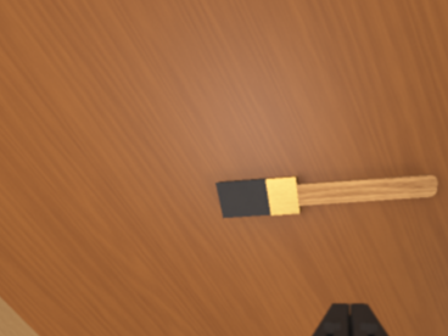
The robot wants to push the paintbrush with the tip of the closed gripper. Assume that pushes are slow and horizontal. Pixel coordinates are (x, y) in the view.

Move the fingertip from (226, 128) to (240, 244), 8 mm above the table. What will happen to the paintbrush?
It slides, and turns counterclockwise by about 30° (seen from above).
